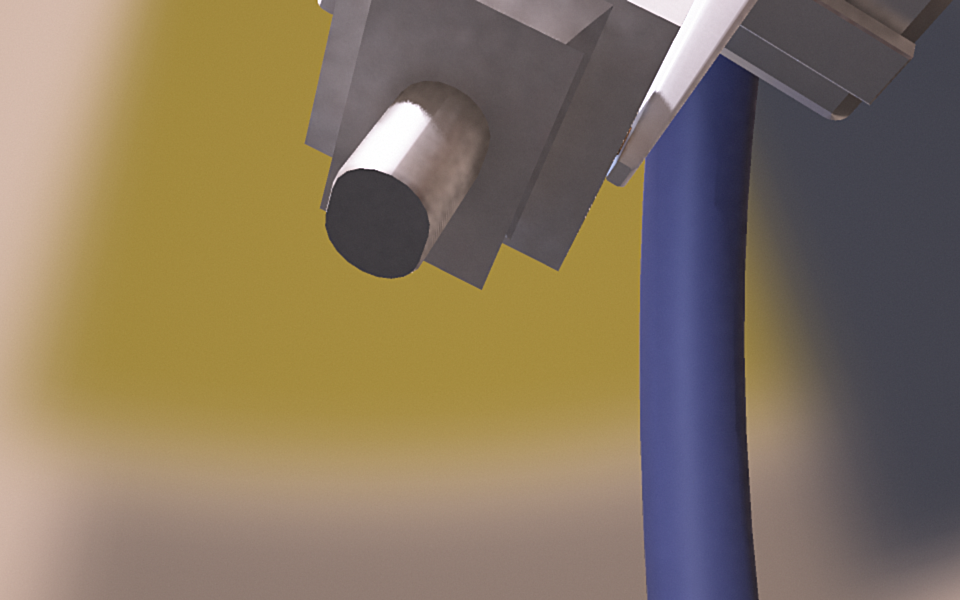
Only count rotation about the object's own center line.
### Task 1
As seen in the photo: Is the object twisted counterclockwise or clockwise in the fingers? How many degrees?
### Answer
counterclockwise, 6.9 degrees
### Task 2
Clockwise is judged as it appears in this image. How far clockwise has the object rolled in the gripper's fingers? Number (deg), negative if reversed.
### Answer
-6.9
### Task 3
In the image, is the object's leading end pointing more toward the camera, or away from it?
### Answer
toward
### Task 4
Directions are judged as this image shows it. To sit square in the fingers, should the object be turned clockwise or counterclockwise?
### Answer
clockwise
